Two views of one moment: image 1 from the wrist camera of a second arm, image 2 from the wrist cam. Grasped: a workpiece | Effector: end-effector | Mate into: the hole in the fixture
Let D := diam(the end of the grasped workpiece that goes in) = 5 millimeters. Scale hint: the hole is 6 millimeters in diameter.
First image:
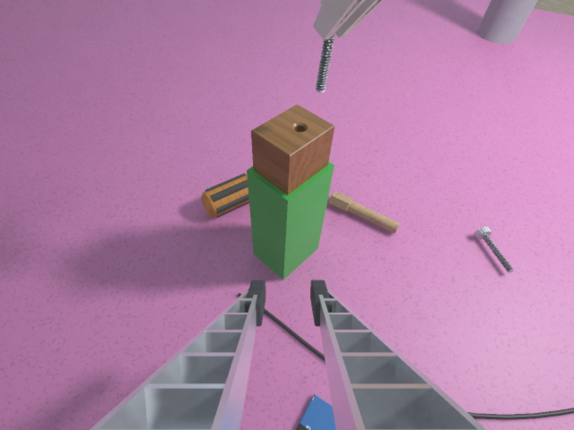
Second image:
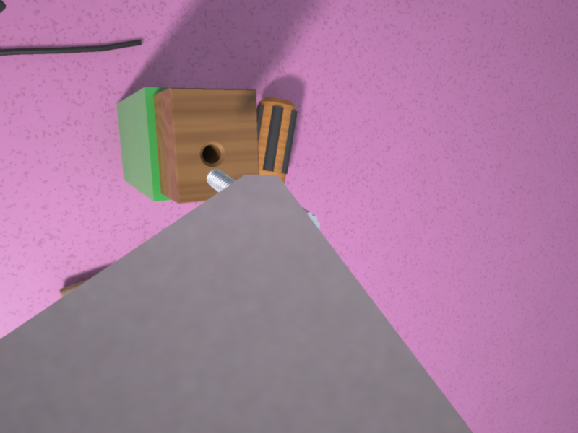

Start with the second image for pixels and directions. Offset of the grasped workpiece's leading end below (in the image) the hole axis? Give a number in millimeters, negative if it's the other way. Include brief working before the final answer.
Leading end at (214, 177), hole at (212, 154)
Gap along the axis ≈ 21.2 mm
Pushed straight in, it lands at (194, 171)
Its miss has a component of 20.7 px down in the image
Scale that way ≈ 3.22 px/mm
Offset = 20.7 / 3.22 = 6.4 mm
Answer: +6.4
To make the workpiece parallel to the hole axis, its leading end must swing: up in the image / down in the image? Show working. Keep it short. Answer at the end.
Leading end at (214, 177)
10 mm back along its center line: (231, 189)
If it were straight, that would be at (227, 180)
The difference has a component of 8.3 px down in the image
At about 4.02 px/mm, that's 8.3 / 4.02 = 2.1 mm
Its back end leans asin(2.1 / 10) = 12° that way, so its leading end points up in the image
Answer: Down
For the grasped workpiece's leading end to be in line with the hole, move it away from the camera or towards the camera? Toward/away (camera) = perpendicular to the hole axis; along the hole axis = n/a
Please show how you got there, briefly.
The second image: leading end at (214, 177), hole at (212, 154)
The first image: leading end at (319, 90), hole at (299, 127)
Let g be the gap along the axis, d the offset away from the second image's camera, and s the offset downward in the second image
s ≈ 6.4 mm
In the second image it looks 1.2 mm out along the axis: 0.3 g + 0.95 d - 0.07 s = 1.2
In the first image it looks 17.1 mm out along the axis: 0.81 g + 0.47 d + 0.35 s = 17.1
Solving: g = 21.2 mm, d = -5.0 mm
Answer: Away
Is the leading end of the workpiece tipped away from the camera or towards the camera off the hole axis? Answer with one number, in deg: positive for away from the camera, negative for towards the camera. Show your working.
Leading end at (214, 177)
10 mm back along its center line: (231, 189)
If it were straight, that would be at (227, 180)
The difference has a component of 6.4 px away from the camera
At about 3.82 px/mm, that's 6.4 / 3.82 = 1.7 mm
Its back end leans asin(1.7 / 10) = 10° that way, so its leading end points towards the camera
Answer: -10
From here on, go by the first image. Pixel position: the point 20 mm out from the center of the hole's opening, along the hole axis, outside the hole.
(302, 92)
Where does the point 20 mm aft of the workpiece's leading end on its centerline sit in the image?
(328, 43)
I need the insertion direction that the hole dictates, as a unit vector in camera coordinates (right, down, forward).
[-0.04, 0.62, 0.78]
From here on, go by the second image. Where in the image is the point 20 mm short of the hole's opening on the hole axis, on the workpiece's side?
(234, 156)
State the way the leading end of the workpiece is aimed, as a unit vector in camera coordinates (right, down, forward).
[-0.54, -0.38, 0.76]
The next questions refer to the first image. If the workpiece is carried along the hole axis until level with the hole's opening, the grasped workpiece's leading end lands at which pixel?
(315, 128)
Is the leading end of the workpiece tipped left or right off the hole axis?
Left
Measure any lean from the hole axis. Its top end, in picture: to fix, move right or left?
left
